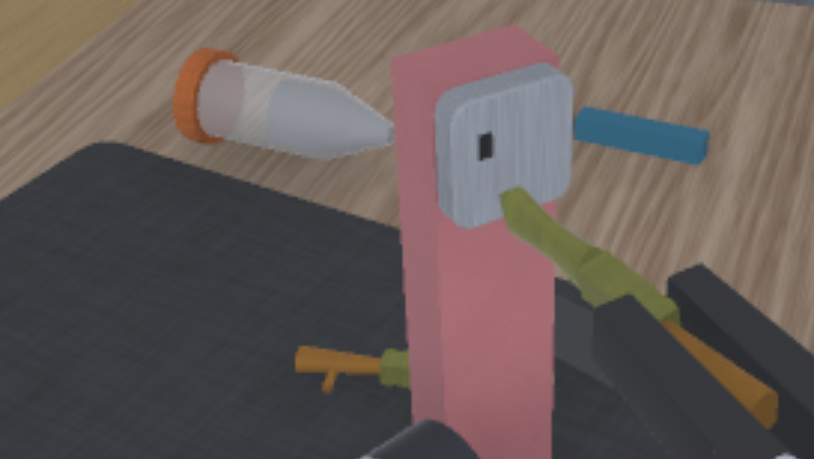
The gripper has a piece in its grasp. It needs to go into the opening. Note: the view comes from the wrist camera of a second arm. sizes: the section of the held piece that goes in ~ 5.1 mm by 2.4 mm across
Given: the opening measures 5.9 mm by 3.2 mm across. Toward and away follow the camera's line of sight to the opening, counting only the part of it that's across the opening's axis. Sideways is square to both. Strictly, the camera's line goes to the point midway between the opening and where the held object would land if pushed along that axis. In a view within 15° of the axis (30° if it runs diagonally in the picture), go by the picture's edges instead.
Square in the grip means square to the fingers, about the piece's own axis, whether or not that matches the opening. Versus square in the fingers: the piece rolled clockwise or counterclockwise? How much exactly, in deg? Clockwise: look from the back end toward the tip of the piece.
Unclear from this view: somewhere between 6 deg counterclockwise and 45 deg counterclockwise. I'd look again from closer, or from another side.

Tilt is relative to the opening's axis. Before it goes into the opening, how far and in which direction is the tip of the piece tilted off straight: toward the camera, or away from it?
2° toward the camera

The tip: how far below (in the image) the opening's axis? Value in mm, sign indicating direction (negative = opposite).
6.1

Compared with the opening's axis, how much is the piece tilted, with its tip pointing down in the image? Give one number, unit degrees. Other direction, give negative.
1

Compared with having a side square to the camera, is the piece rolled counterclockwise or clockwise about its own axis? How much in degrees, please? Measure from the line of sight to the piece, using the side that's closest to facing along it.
Hard to tell from this view: somewhere between 53 deg clockwise and 14 deg clockwise. I'd look again from closer, or from another side.

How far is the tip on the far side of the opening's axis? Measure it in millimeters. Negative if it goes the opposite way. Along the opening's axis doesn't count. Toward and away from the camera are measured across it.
-5.2

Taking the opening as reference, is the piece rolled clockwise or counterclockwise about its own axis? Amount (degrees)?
Hard to tell from this view: probably between 22 deg clockwise and 18 deg counterclockwise. A closer look or another angle would help.

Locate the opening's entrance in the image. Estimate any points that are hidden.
(485,146)

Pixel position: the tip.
(505,201)

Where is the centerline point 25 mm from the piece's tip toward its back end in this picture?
(578,261)

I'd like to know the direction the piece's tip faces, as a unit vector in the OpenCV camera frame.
[-0.54, -0.48, 0.69]

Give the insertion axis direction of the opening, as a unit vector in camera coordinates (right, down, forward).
[-0.51, -0.49, 0.71]

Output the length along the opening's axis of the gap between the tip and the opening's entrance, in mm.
21.0 mm

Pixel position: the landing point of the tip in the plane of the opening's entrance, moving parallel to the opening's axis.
(453,156)

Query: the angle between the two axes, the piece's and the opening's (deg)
2 deg
